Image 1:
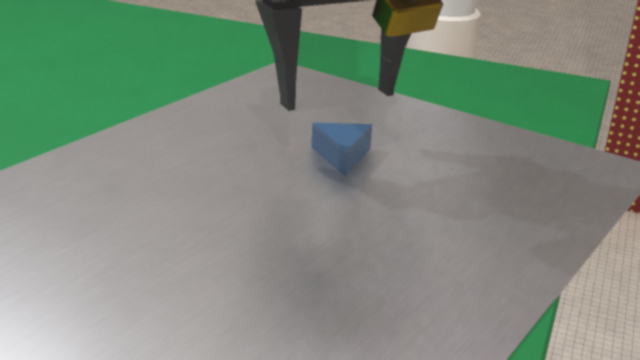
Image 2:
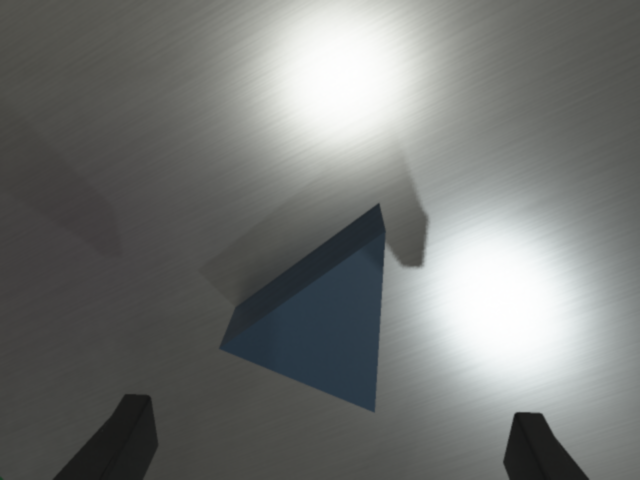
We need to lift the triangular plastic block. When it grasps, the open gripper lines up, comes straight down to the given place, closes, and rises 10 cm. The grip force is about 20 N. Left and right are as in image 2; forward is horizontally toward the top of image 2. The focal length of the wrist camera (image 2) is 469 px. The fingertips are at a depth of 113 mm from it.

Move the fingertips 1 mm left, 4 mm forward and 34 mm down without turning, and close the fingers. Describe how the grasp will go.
It's held firmly, and lifts cleanly.
